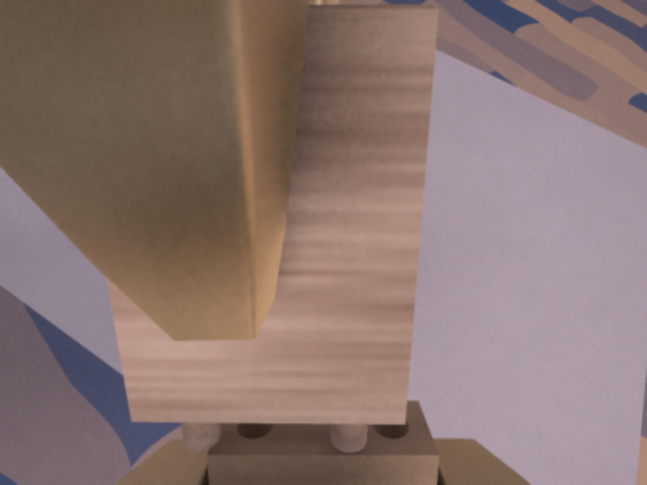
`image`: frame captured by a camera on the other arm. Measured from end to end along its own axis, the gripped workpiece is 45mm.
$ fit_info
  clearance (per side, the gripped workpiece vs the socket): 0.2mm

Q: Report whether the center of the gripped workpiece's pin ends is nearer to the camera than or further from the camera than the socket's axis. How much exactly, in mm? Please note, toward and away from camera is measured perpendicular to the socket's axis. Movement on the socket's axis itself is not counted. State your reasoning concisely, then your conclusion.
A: Tip at (275, 440), socket at (322, 425)
Gap along the axis ≈ 0.7 mm
Pushed straight in, it lands at (275, 445)
Its miss has a component of 18.0 px nearer to the camera
Scale that way ≈ 6.05 px/mm
Offset = 18.0 / 6.05 = 3.0 mm
So: Nearer, 3.0 mm
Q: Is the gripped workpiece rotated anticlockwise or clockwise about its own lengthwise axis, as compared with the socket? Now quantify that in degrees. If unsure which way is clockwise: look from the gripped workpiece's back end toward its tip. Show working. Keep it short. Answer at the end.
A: Across its tip, its midline runs from (185, 439) to (366, 441)
Matched to the socket, that would run from (185, 440) to (365, 440)
So it's rolled about 1° clockwise
So: Clockwise, 1 deg
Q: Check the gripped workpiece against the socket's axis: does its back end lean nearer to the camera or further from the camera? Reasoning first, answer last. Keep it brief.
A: Tip at (275, 440)
10 mm back along its center line: (272, 368)
If it were straight, that would be at (273, 365)
The difference has a component of 2.8 px nearer to the camera
At about 5.13 px/mm, that's 2.8 / 5.13 = 0.5 mm
Its back end leans asin(0.5 / 10) = 3° that way, so its tip points further from the camera
So: Nearer
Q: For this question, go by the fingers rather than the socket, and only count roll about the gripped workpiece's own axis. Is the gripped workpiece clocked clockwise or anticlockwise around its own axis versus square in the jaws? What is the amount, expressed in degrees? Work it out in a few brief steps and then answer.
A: Across its tip, its midline runs from (185, 439) to (366, 441)
Square in the fingers, that would run from (187, 436) to (366, 445)
So it's rolled about 3° anticlockwise
So: Anticlockwise, 3 deg
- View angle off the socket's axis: 50 deg
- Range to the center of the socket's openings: 5.3 cm
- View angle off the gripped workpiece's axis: 45 deg
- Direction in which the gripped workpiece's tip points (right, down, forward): [0.00, 0.96, 0.29]
